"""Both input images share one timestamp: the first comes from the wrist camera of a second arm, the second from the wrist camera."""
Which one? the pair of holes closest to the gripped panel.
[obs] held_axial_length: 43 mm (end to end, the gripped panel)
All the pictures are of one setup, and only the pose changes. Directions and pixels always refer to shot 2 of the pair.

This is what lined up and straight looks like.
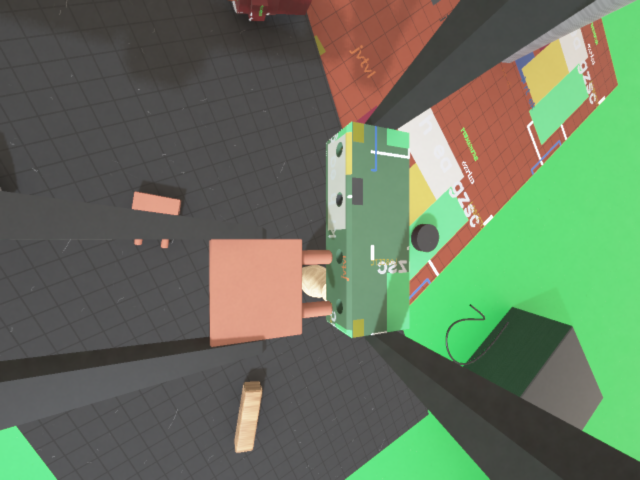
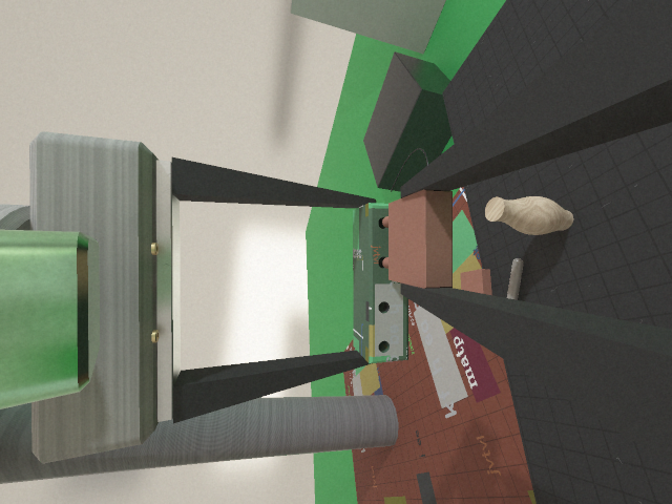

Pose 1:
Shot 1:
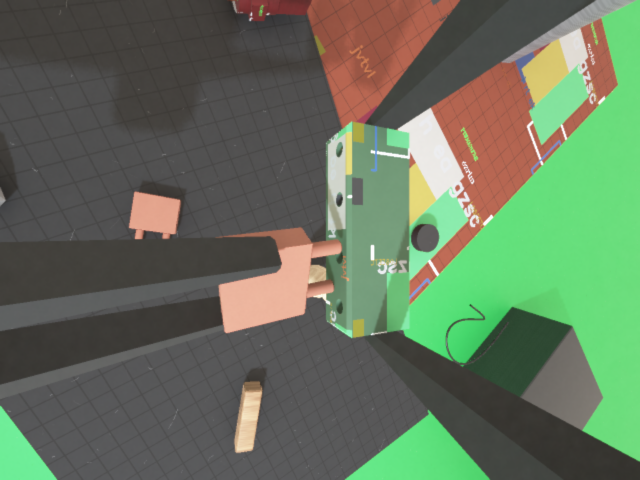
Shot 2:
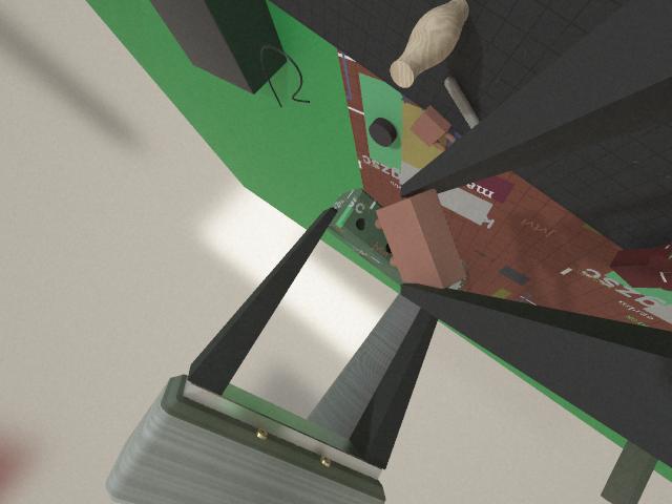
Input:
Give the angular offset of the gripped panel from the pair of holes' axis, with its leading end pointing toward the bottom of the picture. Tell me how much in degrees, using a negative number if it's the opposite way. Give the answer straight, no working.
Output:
4

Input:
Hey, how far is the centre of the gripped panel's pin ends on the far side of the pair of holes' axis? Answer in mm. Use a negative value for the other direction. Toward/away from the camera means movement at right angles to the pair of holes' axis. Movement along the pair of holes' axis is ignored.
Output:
5.1

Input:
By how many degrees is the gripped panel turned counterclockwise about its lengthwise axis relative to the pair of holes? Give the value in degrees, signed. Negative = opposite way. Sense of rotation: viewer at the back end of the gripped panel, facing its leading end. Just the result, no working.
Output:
-33

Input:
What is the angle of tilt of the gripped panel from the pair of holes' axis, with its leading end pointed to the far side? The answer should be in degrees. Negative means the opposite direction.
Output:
6

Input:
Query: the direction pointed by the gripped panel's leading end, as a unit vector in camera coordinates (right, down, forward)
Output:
[-0.23, 0.00, 0.97]

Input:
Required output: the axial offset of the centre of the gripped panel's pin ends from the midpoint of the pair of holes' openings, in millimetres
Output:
1.4 mm

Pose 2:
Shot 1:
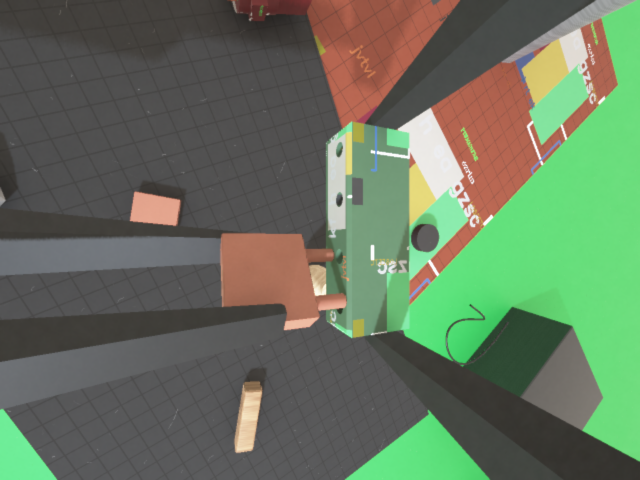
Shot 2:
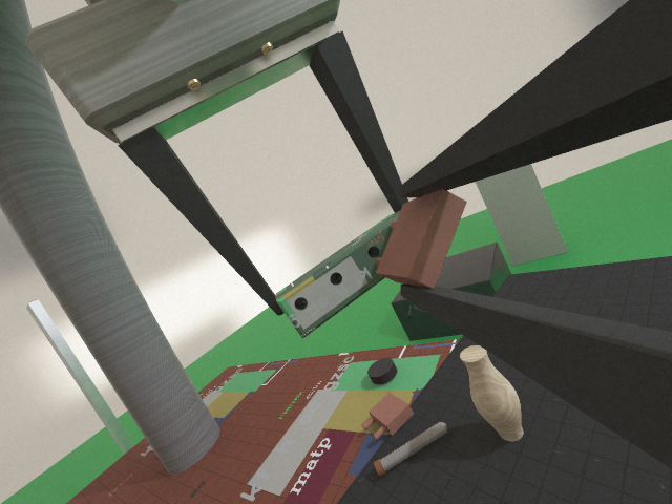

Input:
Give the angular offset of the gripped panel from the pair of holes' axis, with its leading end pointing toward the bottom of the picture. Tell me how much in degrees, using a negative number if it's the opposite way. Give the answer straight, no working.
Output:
0

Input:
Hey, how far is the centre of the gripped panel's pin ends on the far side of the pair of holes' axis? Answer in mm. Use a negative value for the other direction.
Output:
-1.2

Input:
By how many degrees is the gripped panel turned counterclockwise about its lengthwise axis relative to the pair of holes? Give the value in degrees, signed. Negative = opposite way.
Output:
33

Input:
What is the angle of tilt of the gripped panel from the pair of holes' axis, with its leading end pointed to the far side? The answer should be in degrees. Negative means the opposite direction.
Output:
0

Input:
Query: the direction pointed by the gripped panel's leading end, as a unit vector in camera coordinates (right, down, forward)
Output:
[-0.22, 0.02, 0.98]

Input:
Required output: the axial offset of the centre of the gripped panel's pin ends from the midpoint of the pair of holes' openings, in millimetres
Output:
0.2 mm

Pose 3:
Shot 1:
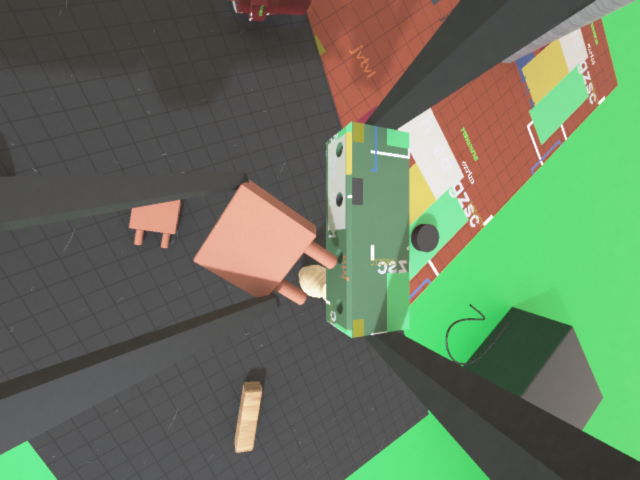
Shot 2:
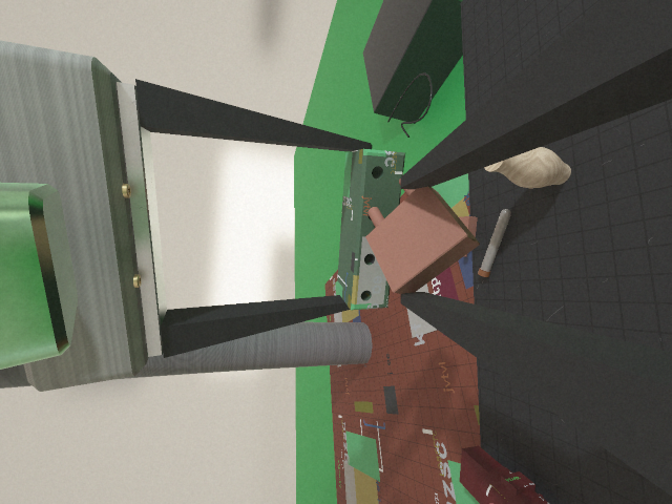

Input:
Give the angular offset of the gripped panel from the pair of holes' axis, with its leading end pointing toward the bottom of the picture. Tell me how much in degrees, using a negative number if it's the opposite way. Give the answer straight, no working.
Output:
-32

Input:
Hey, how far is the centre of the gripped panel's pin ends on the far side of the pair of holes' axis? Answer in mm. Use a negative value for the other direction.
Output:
2.6

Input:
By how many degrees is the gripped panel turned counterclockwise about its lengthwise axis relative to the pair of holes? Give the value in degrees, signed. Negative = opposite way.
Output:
-28

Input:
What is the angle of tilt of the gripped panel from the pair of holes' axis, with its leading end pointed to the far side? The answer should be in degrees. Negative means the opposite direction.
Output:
-10

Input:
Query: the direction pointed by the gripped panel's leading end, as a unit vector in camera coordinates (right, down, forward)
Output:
[-0.28, -0.74, 0.61]

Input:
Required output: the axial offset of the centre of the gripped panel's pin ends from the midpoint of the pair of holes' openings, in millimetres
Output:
7.5 mm
